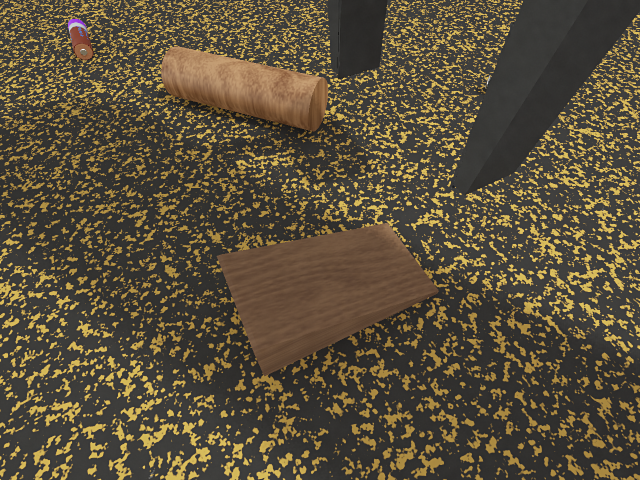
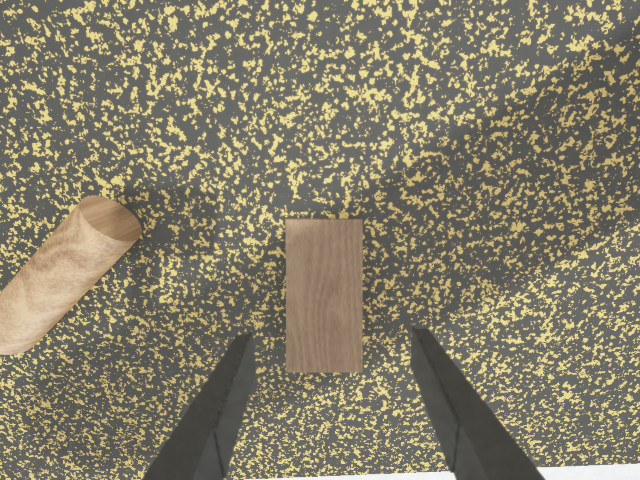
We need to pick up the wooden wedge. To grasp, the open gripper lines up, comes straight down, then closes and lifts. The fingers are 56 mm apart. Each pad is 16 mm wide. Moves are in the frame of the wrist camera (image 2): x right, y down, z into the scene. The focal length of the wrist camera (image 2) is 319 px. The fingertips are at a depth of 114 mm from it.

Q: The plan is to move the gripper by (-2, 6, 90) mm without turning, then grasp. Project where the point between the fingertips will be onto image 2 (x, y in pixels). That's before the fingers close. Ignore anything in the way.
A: (323, 310)

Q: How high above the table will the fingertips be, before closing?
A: 11 mm

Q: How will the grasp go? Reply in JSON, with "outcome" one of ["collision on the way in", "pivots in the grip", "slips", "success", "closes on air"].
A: {"outcome": "success"}
